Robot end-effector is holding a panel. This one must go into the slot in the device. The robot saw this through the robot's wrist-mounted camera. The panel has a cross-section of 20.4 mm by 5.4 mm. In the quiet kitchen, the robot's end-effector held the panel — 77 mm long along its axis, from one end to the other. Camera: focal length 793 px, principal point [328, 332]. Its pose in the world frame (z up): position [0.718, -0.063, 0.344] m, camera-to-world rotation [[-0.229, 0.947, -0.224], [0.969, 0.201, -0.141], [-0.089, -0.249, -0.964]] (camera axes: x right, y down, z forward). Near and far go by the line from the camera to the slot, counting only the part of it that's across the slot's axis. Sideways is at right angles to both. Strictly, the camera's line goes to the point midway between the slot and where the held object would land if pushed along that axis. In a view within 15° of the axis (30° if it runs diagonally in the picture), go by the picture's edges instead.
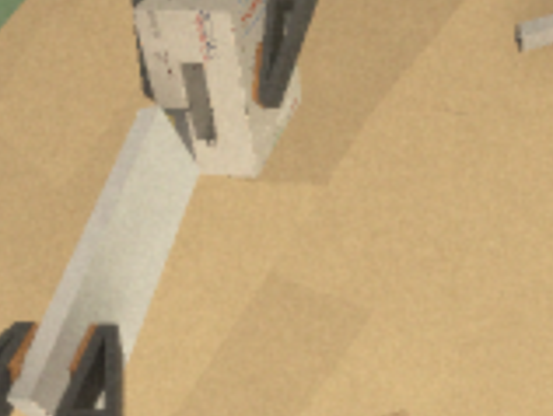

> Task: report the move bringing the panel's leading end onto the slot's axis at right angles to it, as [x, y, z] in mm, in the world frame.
[0.0, 0.0, 0.0]

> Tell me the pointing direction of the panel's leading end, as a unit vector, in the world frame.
[-0.94, -0.06, -0.32]

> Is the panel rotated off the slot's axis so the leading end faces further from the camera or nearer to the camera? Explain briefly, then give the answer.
If it were straight, the panel would be seen about 39° from end-on
It's seen about 48° from end-on
Its rear end leans 48 - 39 = 9° further from the camera, so its leading end points nearer to the camera
Final answer: Nearer

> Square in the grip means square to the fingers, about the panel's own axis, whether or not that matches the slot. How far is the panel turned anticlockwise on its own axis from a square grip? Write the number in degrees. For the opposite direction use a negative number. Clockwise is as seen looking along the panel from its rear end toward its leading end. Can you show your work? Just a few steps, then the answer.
Across its leading end, its midline runs from [161, 141] to [181, 138]
Square in the fingers, that would run from [160, 138] to [182, 141]
So it's rolled about 19° anticlockwise
Final answer: 19

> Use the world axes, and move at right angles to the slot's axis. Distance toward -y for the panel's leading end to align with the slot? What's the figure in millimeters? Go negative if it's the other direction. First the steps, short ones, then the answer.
Move to the right ≈ 0.0 mm, along [0.30, 0.82, -0.49]
Move further from the camera ≈ 0.0 mm, along [0.43, -0.58, -0.69]
y: 0.0 × 0.82 + 0.0 × -0.58 = 0.0 mm
Final answer: 0.0

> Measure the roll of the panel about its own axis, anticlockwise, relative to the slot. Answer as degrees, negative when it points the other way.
12

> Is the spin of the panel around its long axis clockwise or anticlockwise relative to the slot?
Anticlockwise

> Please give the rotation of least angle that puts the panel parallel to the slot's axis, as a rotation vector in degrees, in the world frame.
[2, -13, -3]

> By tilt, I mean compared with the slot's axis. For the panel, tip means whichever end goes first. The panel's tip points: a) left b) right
a

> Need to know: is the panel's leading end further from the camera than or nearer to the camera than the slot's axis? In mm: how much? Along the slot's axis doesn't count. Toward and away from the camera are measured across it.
0.0 mm

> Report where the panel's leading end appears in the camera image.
[171, 140]

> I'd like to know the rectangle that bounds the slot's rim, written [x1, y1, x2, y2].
[178, 64, 216, 142]

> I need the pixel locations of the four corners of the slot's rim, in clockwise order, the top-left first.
[178, 64], [201, 64], [216, 142], [194, 141]

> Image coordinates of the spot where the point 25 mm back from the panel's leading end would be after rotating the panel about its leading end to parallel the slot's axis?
[127, 198]

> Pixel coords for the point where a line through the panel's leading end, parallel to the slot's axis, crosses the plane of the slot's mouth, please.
[198, 104]

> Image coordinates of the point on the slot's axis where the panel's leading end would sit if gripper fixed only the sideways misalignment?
[171, 140]
